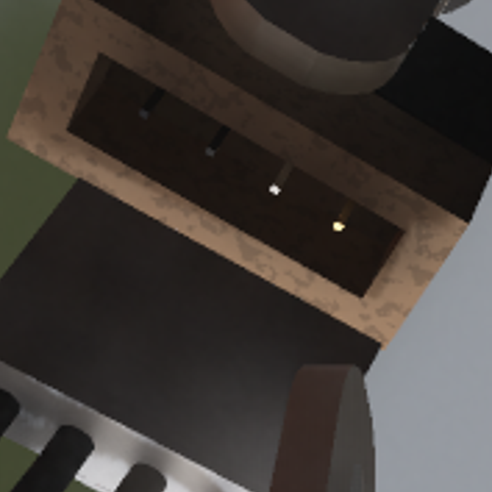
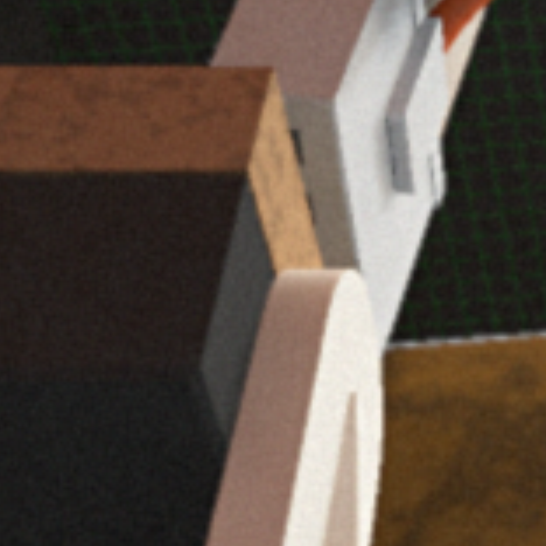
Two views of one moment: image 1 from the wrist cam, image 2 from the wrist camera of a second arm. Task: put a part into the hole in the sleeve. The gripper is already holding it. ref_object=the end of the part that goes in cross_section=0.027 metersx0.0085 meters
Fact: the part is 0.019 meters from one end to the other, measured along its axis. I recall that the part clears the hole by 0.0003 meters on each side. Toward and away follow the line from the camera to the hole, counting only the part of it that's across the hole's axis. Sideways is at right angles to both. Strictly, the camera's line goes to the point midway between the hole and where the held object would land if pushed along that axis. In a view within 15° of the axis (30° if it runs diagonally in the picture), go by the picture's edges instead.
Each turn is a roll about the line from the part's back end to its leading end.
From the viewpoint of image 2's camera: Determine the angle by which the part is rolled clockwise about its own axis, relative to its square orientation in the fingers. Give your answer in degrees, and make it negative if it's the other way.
-27

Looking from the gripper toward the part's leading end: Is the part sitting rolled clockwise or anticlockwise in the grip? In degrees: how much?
27° clockwise

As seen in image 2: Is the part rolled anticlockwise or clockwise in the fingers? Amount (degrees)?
27° anticlockwise

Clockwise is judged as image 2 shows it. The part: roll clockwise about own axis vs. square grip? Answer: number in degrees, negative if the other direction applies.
-27
